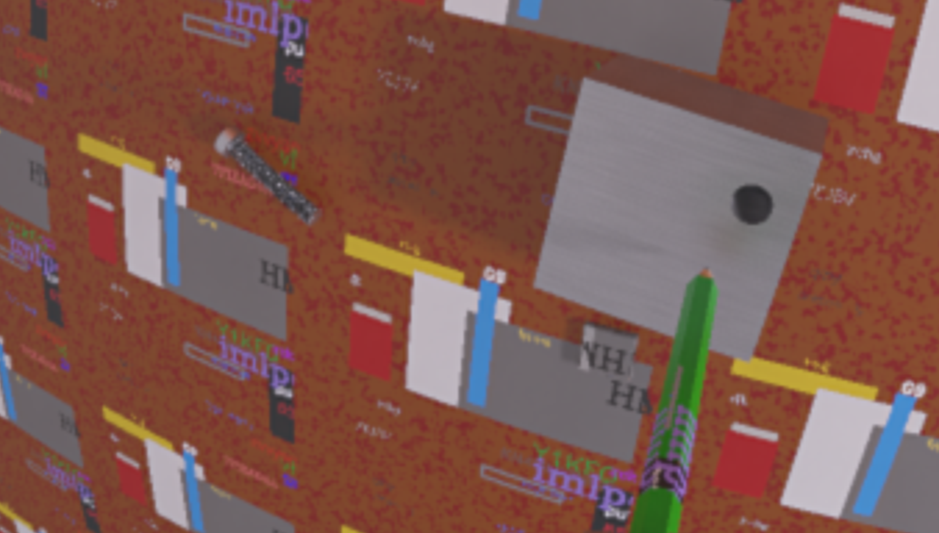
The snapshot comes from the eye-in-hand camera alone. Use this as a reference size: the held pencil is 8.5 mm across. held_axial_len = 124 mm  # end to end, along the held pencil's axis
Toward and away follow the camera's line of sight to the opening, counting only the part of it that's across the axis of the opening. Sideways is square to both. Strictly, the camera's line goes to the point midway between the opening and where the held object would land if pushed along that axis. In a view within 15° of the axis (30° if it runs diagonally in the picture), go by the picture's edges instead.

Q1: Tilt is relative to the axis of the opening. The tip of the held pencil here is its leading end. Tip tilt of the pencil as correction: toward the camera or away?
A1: As correction, the tip should be tilted 2.8° away from the camera.

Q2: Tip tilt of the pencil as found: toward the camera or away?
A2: As found, the tip is tilted 2.8° toward the camera.

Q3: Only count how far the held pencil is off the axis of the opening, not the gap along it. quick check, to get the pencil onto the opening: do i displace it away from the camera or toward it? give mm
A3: toward the camera, 20.2 mm

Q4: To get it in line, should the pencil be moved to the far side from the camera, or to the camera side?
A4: To the camera side, 20.2 mm.

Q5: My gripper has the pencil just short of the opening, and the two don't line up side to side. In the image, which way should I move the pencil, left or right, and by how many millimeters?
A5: Right, 4.5 mm

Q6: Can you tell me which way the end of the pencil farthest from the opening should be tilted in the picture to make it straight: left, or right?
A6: Left
